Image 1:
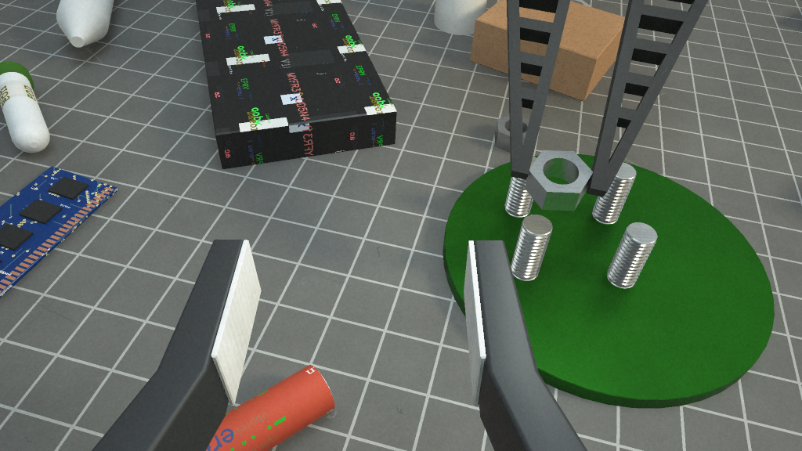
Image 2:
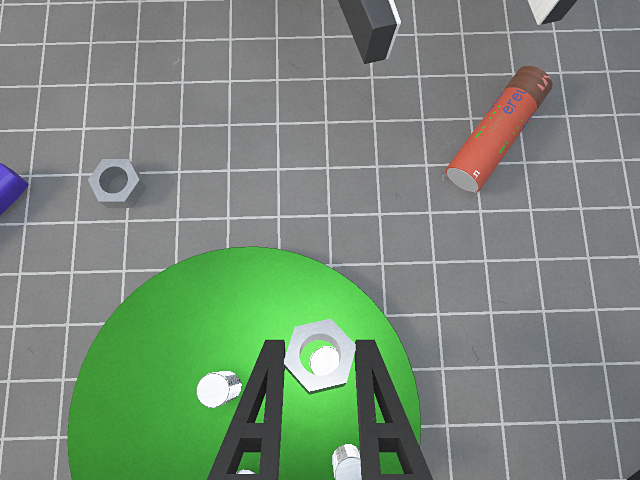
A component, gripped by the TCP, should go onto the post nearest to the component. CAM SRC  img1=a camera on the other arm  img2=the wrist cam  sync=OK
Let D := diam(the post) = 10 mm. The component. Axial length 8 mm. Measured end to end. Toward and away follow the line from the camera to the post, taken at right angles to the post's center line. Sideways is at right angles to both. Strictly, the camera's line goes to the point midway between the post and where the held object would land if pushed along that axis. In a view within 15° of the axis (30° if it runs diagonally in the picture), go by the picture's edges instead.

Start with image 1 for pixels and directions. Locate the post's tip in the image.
(537, 224)
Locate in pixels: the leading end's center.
(555, 189)
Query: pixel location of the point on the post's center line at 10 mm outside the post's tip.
(544, 201)
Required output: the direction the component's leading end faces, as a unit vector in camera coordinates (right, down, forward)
[0.02, 0.60, 0.80]
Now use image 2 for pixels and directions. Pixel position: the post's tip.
(326, 363)
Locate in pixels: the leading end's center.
(319, 359)
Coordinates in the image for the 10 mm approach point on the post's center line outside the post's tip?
(326, 363)
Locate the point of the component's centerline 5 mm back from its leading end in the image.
(319, 356)
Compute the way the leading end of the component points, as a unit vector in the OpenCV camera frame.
[-0.02, 0.38, 0.93]
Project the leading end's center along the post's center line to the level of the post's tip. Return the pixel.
(319, 359)
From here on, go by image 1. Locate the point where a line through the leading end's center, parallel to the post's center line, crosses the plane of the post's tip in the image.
(543, 227)
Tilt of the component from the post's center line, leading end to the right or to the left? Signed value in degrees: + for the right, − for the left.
1
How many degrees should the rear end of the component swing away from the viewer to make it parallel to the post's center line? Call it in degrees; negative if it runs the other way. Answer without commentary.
9
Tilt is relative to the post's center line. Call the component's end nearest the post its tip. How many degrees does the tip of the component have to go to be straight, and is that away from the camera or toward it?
9°, toward the camera
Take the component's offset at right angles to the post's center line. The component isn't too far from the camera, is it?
No, it isn't.
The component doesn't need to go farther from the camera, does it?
Yes, it does.
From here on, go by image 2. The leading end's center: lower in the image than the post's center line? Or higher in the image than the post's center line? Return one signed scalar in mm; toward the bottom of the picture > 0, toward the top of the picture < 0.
-1
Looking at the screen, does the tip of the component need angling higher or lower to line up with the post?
Higher
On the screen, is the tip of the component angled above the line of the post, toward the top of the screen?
No
